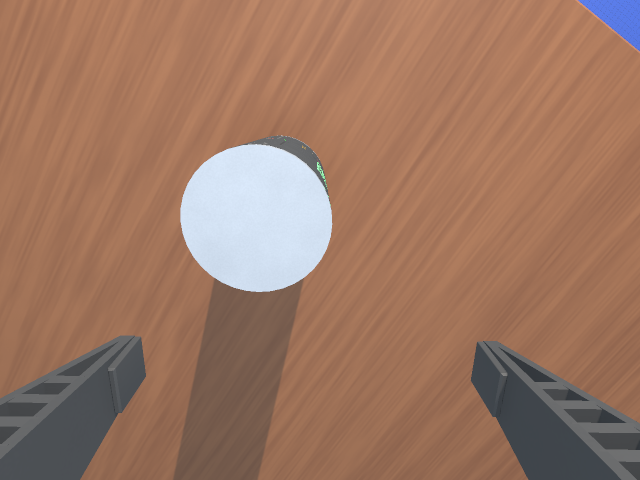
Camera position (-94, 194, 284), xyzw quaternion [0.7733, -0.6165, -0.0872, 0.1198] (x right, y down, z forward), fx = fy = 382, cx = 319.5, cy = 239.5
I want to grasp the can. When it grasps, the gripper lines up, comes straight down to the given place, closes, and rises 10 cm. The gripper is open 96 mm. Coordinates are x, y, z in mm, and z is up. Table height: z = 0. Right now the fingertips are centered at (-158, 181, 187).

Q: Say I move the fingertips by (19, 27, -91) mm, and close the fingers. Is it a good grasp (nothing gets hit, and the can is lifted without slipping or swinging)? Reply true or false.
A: true

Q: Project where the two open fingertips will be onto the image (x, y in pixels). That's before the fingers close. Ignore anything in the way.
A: (170, 207) and (362, 212)

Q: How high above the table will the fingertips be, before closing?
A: 96 mm

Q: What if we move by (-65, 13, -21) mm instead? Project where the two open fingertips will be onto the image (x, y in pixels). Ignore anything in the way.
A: (117, 460) and (364, 462)

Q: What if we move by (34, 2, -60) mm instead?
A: (209, 202) and (439, 207)

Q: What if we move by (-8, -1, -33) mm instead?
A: (182, 323) and (434, 327)

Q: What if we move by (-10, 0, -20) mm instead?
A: (166, 347) and (440, 351)
